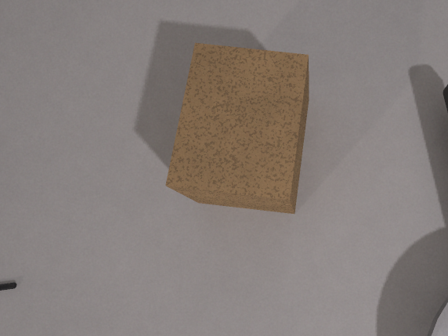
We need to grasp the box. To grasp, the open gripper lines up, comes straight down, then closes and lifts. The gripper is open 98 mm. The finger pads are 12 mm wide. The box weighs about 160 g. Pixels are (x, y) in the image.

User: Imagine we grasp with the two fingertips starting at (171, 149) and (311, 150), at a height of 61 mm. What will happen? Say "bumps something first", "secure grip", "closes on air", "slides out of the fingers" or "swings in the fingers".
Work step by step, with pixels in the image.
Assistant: Way in: clear.
The fingers overlap it by 20 mm from their tips.
Width at the pads: 81 mm
Once gripped, the pads press on it about 5° from head-on.
Weight: about 160 g
Center of mass: (248, 135), 17 mm horizontally from the middle of where it's gripped
The pads can hold that.
Answer: secure grip
